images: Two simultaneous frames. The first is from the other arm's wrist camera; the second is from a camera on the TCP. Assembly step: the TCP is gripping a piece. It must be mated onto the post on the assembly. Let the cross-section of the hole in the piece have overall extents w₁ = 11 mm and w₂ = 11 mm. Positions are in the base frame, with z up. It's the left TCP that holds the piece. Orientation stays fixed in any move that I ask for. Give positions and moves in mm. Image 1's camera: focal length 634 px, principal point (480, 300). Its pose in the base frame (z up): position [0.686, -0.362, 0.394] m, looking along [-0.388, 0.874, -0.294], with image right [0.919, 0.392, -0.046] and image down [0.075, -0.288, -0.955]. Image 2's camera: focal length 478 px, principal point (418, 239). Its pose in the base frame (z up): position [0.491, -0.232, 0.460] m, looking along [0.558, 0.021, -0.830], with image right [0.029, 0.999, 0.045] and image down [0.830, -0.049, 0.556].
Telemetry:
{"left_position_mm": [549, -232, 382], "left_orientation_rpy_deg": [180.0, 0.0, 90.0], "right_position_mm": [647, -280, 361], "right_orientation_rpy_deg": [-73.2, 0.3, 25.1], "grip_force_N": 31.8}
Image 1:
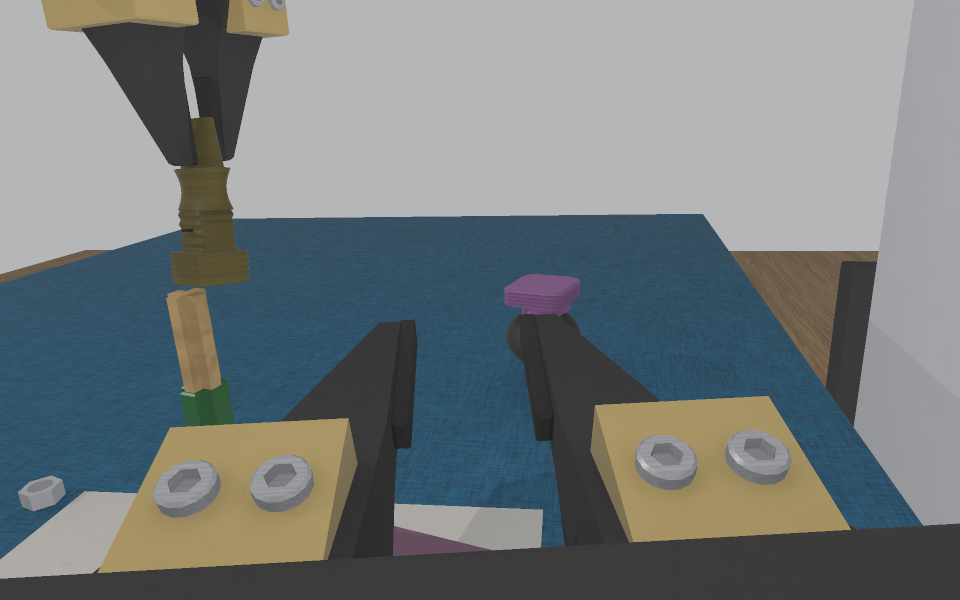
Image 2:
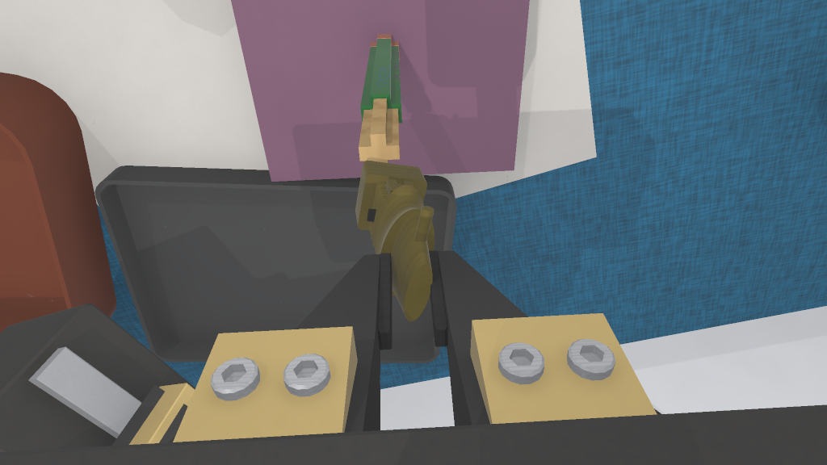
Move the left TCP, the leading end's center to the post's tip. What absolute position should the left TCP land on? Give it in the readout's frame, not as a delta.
[540, -234, 379]

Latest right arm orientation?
[-73.2, 0.3, 25.1]
